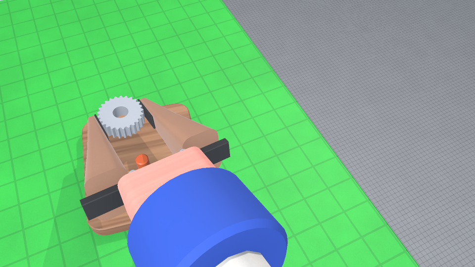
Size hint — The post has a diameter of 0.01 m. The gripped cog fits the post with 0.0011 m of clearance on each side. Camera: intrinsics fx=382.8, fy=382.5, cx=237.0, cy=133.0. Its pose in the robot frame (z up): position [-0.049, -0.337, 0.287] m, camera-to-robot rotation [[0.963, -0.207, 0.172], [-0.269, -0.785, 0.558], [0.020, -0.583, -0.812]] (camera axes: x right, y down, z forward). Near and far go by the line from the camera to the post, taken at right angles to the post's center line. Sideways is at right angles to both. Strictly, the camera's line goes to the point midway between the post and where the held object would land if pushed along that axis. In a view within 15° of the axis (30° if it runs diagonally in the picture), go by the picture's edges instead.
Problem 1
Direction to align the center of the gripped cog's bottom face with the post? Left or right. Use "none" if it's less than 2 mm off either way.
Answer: right
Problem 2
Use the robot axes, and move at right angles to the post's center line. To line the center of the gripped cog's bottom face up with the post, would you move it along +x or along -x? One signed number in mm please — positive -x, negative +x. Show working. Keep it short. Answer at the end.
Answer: Move right ≈ 4.0 mm, along [0.99, 0.15, 0.00]
Move to the far side ≈ -39.3 mm, along [-0.15, 0.99, 0.00]
x: 4.0 × 0.99 + -39.3 × -0.15 = 9.9 mm
Answer: -9.9
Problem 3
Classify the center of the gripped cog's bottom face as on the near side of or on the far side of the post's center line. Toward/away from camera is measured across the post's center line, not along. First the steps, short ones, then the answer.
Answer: Lower end at (122, 121), post at (141, 158)
Gap along the axis ≈ 3.3 mm
Pushed straight on, it lands at (123, 123)
Its miss has a component of 39.2 px to the far side
Scale that way ≈ 1.0 px/mm
Offset = 39.2 / 1.0 = 39.2 mm
Answer: far side
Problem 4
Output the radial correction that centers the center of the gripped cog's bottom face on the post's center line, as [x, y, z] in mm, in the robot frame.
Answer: [10.0, -38.3, 0.0]
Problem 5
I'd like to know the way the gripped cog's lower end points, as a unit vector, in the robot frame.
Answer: [-0.07, -0.02, -1.00]
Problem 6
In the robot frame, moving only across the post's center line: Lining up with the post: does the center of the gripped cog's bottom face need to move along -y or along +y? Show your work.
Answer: Move right ≈ 4.0 mm, along [0.99, 0.15, 0.00]
Move to the far side ≈ -39.3 mm, along [-0.15, 0.99, 0.00]
y: 4.0 × 0.15 + -39.3 × 0.99 = -38.3 mm
Answer: -y
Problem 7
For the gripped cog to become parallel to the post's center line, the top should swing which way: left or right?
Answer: left
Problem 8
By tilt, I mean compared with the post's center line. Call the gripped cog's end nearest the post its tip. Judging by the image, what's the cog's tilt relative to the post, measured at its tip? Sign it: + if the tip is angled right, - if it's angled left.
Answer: -4°
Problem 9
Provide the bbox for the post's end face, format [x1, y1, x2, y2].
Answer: [136, 154, 147, 163]
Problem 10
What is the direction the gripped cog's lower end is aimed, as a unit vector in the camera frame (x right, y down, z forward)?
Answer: [-0.08, 0.61, 0.79]
